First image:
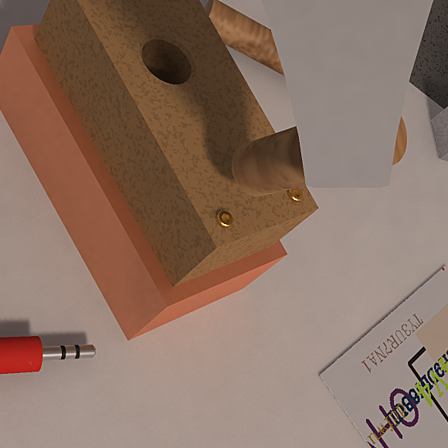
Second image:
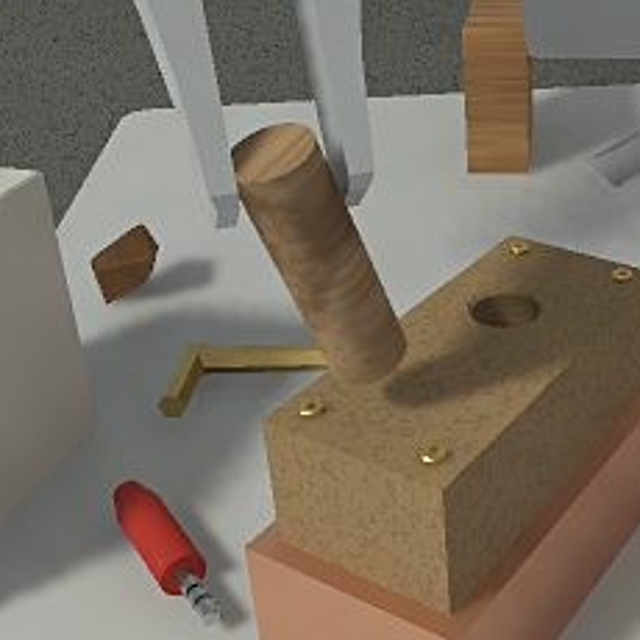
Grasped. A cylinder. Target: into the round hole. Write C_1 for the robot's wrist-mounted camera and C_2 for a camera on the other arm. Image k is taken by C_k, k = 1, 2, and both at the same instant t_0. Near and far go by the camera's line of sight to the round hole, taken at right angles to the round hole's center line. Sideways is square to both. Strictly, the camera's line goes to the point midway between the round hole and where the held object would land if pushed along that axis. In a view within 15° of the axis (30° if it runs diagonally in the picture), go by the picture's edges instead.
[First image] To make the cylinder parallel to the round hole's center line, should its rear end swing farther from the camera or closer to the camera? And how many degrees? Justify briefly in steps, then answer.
Tip at [254, 169]
10 mm back along its center line: [281, 161]
If it were straight, that would be at [276, 147]
The difference has a component of 6.2 px closer to the camera
At about 3.18 px/mm, that's 6.2 / 3.18 = 1.9 mm
Its rear end leans asin(1.9 / 10) = 11° that way, so its tip points farther from the camera
=> 11 deg farther
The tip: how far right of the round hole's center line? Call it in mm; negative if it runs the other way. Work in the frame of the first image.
31.2
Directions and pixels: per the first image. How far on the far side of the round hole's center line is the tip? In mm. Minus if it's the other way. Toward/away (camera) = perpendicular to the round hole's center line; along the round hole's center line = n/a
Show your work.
The first image: tip at [254, 169], round hole at [168, 59]
The second image: tip at [368, 353], round hole at [506, 306]
Let g be the gap along the axis, d the offset away from the first image's camera, and s the offset to the right in the first image
s ≈ 31.2 mm
In the first image it looks -8.7 mm out along the axis: 0.72 g + 0.69 d - 0.08 s = -8.7
In the second image it looks -21.9 mm across the axis (right is positive): 1.0 d - 0.08 s = -21.9
Solving: g = 10.0 mm, d = -19.4 mm
=> -19.4
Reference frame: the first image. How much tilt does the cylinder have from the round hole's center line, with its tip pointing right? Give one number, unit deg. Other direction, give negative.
-16
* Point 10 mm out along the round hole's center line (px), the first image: [185, 34]
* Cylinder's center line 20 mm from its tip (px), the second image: [325, 264]
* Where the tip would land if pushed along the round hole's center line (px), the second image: [373, 405]
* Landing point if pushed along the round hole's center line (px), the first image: [234, 189]
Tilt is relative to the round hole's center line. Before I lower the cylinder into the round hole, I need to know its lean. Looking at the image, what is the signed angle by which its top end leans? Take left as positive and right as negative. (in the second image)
14°
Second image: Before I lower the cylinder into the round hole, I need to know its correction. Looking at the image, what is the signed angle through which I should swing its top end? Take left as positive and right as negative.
-14°
